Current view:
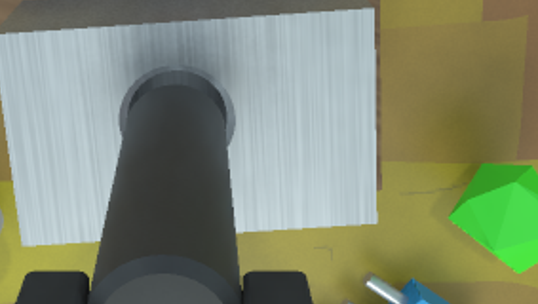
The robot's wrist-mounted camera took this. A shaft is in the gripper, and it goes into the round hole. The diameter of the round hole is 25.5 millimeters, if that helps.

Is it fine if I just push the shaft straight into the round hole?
Yes. It's lined up and straight, so guide it straight in.
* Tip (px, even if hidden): (175, 129)
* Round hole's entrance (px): (177, 120)
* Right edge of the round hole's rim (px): (227, 123)
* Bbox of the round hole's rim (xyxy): [126, 72, 227, 167]
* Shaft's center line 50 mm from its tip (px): (170, 220)
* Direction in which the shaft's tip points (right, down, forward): [0.00, -0.29, 0.96]
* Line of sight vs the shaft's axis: 20°
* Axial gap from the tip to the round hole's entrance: 6.9 mm
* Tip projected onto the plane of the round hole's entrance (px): (176, 120)
